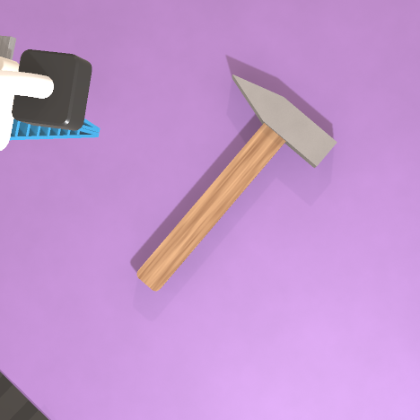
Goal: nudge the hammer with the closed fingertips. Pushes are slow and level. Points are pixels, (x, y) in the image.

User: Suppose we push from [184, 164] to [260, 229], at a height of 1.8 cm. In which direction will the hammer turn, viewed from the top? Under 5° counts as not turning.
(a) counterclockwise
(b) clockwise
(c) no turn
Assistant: a
